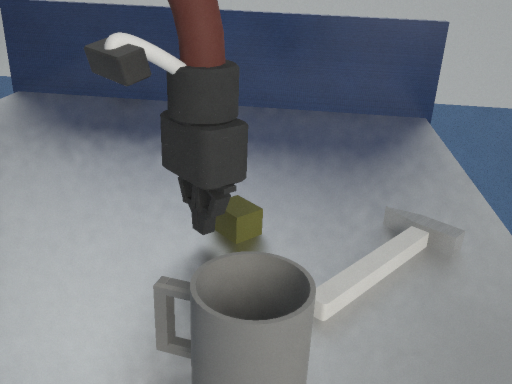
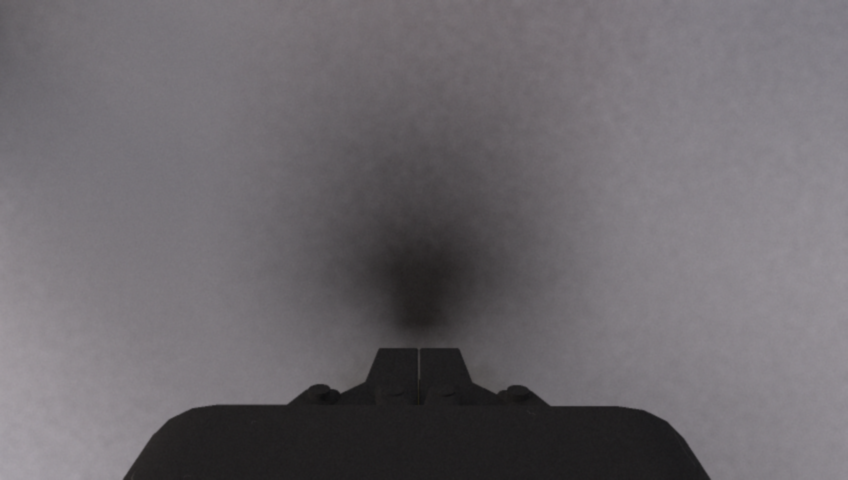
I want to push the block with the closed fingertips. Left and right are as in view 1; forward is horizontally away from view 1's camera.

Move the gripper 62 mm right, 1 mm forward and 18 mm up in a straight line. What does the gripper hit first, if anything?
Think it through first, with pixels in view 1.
Path of the gripper's tip: [203, 229] to [264, 216]
Height above the table: 16 mm to 33 mm
After 25 mm, a finger hits the block at [226, 211].
Answer: The block
